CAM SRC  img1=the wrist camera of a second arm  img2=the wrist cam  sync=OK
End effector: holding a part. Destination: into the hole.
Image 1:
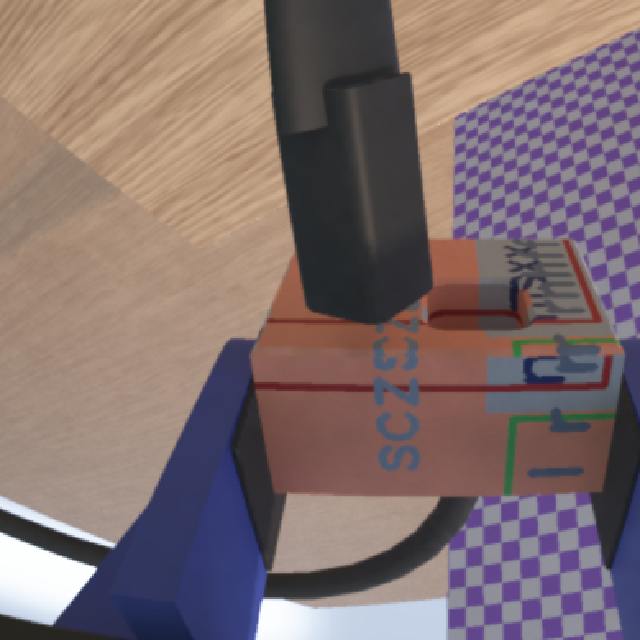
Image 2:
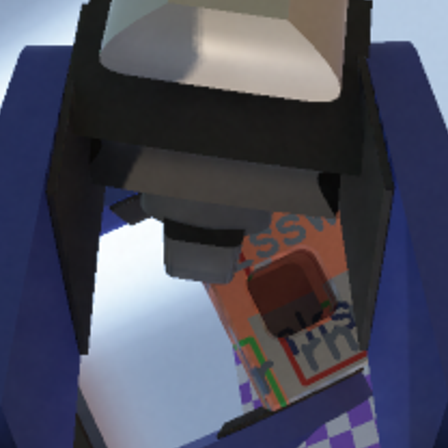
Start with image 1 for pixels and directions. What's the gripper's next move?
Tilt the part's rear end 5.7° right and 4.2° to the near side, pivoting on its tip. Turn it 33.0° counterclockwise, as seen from its rear end. Move the part 1.12 cm right and 0.94 cm to the far side. Then push it straight in.
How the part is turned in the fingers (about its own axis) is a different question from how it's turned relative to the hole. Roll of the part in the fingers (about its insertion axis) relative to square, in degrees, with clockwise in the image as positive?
8.6°
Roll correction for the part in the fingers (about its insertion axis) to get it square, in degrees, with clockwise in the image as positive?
-8.6°
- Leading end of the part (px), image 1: (370, 298)
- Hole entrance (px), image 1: (477, 302)
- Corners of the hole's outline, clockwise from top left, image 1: (427, 279), (521, 279), (532, 327), (426, 327)
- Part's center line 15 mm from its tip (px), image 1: (349, 149)
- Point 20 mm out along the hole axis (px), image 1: (481, 130)
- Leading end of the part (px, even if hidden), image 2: (202, 249)
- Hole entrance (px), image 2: (292, 292)
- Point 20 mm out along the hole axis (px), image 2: (308, 279)
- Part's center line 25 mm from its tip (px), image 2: (208, 196)
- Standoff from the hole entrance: 0.56 cm
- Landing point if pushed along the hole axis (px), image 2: (202, 254)
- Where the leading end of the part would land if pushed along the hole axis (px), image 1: (372, 347)
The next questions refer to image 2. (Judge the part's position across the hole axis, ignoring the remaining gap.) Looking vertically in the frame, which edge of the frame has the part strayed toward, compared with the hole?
The top edge
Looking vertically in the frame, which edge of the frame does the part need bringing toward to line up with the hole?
The bottom edge
